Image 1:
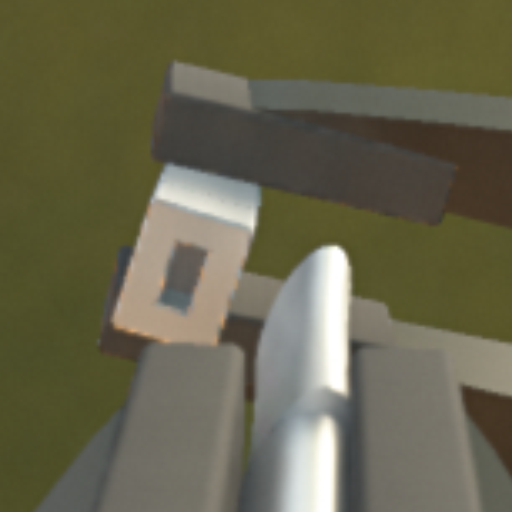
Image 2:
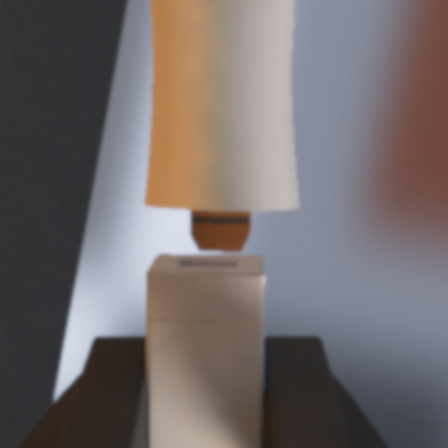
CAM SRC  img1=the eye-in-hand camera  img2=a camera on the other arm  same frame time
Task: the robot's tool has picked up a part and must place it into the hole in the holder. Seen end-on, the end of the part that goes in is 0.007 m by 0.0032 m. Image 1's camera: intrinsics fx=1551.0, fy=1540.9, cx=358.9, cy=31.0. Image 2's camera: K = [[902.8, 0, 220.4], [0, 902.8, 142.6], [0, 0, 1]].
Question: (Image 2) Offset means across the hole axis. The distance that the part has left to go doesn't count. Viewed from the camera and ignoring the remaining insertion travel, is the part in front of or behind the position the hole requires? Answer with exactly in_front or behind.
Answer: in_front

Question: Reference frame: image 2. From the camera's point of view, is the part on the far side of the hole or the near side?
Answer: The near side

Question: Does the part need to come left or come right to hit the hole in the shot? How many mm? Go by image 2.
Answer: Left, 1.7 mm
